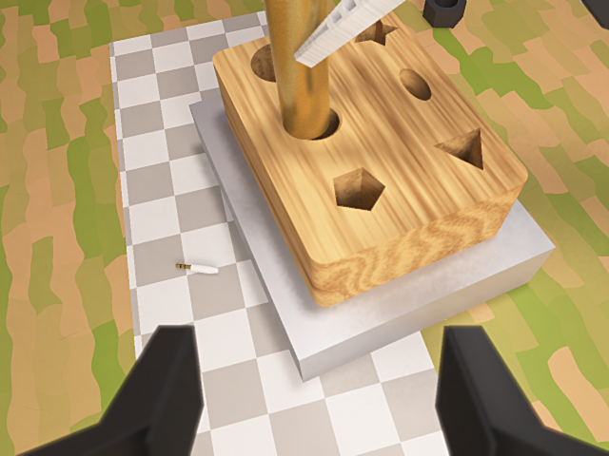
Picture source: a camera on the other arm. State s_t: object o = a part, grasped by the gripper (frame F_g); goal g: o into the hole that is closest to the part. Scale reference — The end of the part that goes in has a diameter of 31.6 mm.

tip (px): [306, 120]
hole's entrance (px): [315, 119]
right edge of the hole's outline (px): [339, 118]
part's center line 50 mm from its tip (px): [301, 65]
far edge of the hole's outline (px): [314, 102]
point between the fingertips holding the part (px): [293, 38]
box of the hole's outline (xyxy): [291, 102, 339, 138]
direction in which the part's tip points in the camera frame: [0.06, 0.44, 0.90]
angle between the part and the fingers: 46.3°
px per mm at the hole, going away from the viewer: 1.1
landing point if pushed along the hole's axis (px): [306, 121]
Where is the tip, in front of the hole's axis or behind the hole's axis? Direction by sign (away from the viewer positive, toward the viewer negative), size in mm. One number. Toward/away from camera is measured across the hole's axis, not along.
-1.4
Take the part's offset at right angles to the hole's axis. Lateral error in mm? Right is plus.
-6.2 mm
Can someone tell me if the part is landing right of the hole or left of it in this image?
It's landing left of it.
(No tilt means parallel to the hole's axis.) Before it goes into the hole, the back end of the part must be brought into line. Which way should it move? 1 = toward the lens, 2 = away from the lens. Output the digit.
2
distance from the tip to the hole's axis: 6.3 mm
